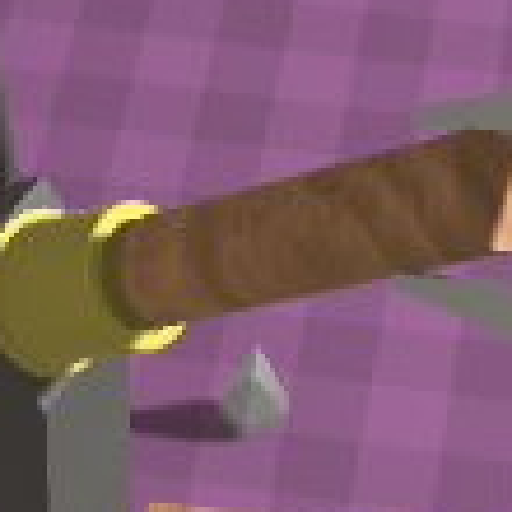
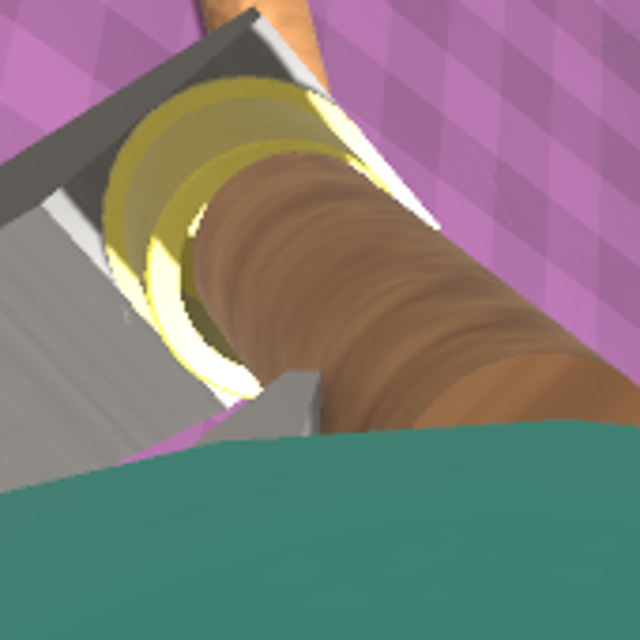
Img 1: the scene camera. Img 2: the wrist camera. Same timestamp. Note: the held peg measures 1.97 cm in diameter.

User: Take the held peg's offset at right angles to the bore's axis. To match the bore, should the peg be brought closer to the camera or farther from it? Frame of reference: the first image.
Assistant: Farther
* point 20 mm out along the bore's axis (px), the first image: (224, 261)
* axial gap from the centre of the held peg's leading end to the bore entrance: 9 mm
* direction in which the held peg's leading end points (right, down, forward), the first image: [-0.65, 0.07, 0.76]
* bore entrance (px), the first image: (142, 276)
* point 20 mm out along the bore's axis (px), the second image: (317, 327)
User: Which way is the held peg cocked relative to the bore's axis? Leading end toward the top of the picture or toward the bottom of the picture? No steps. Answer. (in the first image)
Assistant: down
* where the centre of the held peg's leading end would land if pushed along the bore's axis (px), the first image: (126, 276)
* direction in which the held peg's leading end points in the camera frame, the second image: [-0.28, -0.25, 0.93]
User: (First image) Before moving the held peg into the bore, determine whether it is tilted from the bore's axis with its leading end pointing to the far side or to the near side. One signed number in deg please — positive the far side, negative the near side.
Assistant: 1
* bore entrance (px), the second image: (282, 273)
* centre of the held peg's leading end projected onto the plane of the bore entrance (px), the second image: (282, 234)
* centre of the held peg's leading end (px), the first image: (162, 269)
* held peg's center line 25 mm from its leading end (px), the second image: (357, 318)
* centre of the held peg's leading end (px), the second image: (297, 256)
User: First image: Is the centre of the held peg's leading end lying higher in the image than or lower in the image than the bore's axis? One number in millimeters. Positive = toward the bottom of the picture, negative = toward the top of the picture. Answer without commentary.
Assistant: 0
